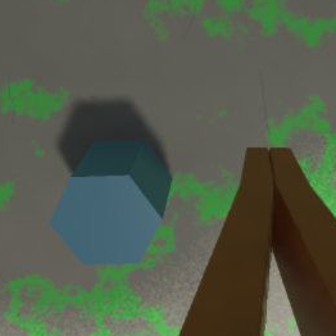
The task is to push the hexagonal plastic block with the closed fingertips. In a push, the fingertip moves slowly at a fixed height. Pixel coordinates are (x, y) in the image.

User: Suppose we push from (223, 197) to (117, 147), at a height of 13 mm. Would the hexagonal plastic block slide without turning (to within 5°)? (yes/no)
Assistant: no
